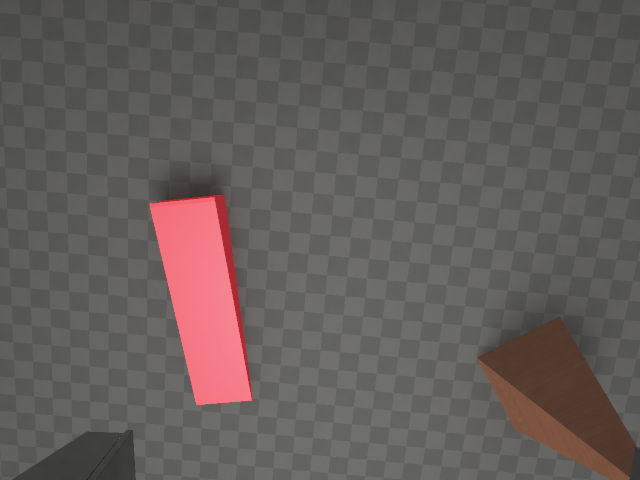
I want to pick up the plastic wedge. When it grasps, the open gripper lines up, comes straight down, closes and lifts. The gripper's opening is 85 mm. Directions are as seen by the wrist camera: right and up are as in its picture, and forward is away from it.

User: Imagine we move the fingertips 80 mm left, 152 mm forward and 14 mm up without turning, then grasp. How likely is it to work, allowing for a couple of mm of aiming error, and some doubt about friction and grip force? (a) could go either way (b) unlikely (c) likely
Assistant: a
